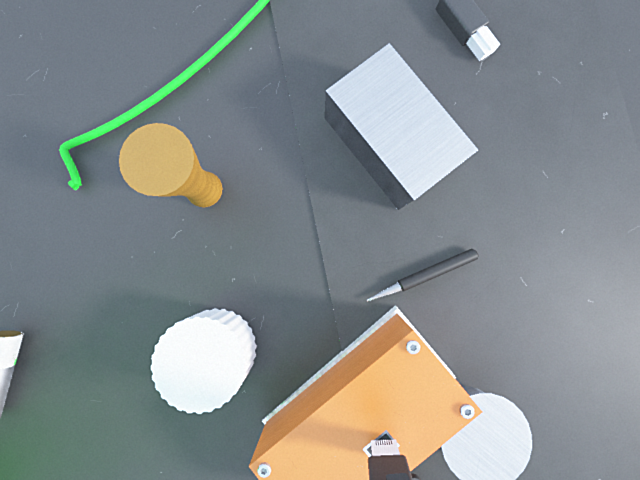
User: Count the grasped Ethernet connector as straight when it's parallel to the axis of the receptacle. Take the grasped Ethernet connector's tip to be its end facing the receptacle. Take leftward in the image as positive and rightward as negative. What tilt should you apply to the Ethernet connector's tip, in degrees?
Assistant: 2°
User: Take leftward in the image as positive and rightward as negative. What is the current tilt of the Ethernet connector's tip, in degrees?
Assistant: -2°
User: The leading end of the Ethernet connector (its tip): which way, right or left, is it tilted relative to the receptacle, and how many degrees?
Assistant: Right, 2°
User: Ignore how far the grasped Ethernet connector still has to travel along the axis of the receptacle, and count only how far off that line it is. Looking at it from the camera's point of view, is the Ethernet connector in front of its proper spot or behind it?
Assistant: front
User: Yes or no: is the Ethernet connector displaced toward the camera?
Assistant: Yes
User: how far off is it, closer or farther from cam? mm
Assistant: closer, 1.4 mm
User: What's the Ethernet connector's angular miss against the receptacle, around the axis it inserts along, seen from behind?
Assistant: 34 degrees clockwise
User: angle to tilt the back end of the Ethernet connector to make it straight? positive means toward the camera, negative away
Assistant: -5°
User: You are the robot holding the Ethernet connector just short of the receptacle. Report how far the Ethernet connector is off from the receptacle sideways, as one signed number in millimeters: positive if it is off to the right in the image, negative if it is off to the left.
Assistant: +1.3 mm
